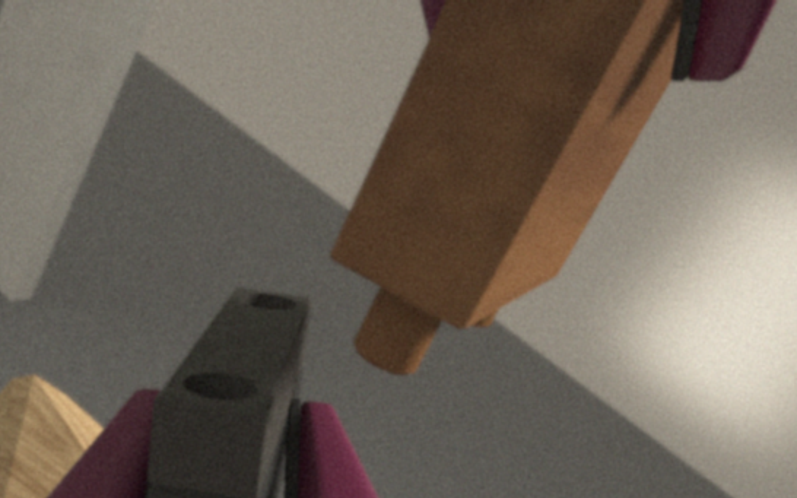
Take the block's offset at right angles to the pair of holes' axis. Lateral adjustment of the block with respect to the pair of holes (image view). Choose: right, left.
Left
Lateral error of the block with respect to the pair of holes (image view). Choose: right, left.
Right
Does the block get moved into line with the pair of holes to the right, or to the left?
left
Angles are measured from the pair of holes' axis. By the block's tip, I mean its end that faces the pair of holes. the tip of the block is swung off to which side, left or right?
left
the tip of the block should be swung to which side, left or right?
right
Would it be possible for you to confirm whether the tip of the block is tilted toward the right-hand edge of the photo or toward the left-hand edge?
It is tilted toward the left-hand edge.
